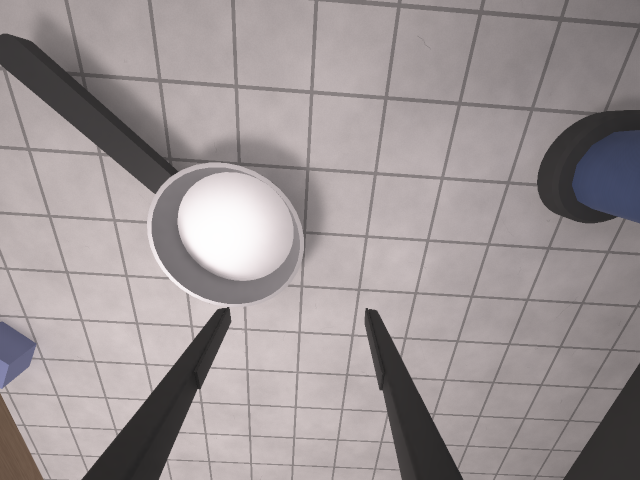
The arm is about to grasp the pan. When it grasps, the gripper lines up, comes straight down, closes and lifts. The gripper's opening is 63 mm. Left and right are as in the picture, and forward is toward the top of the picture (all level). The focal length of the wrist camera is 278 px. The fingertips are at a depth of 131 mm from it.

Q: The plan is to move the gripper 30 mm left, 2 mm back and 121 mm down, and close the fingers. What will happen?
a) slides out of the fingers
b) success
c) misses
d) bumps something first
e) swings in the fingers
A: e

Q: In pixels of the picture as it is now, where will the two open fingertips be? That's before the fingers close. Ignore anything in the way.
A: (238, 230) and (310, 231)

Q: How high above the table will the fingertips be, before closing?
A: 18 mm
